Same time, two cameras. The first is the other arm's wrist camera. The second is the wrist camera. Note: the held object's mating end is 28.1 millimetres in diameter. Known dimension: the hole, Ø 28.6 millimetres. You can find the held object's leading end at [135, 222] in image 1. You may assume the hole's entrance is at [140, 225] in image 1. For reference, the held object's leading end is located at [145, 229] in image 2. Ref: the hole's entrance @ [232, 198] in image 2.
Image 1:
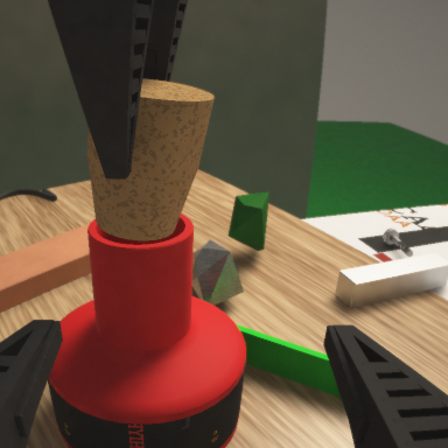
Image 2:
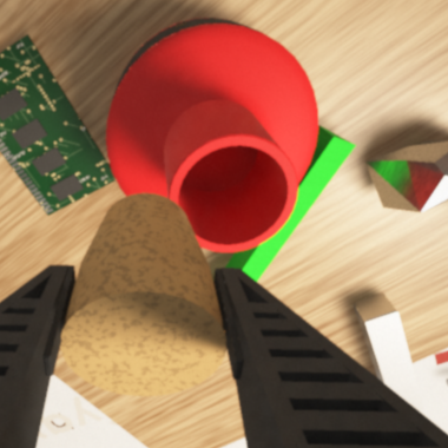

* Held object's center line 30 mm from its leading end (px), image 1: [149, 112]
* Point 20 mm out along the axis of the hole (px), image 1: [139, 165]
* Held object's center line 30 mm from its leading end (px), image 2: [143, 323]
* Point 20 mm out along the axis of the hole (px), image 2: [247, 236]
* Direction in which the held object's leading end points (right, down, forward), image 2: [0.02, -0.63, 0.78]
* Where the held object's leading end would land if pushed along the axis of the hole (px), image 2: [145, 210]
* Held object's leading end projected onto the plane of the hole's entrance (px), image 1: [136, 258]

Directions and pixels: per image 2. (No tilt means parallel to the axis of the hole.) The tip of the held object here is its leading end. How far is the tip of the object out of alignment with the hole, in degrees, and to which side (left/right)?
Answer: 1.8 degrees, right

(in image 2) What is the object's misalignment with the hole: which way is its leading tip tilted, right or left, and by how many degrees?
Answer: Right, 1.8 degrees

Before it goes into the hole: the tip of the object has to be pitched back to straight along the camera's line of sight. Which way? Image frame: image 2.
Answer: Away from the lens
